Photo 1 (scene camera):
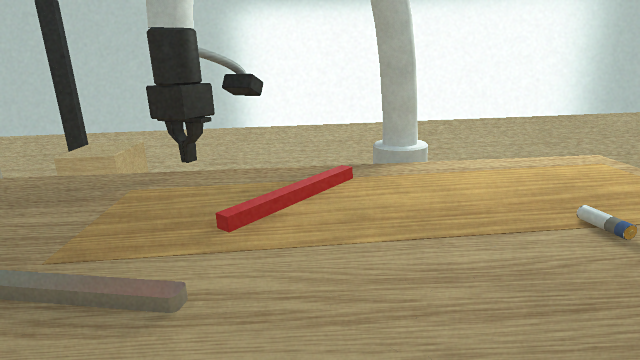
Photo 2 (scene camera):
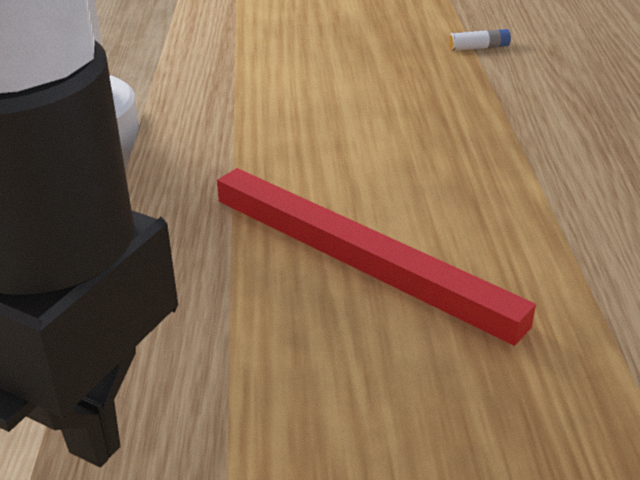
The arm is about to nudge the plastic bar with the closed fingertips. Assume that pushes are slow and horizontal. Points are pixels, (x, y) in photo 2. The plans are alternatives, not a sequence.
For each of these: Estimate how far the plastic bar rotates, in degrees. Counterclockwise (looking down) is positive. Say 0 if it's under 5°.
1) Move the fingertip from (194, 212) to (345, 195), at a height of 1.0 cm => -29
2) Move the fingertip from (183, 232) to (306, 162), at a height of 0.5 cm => -30
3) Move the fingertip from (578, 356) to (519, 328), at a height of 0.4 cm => 0
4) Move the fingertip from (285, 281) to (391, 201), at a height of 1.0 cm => -31
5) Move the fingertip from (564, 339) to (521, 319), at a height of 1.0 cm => 0
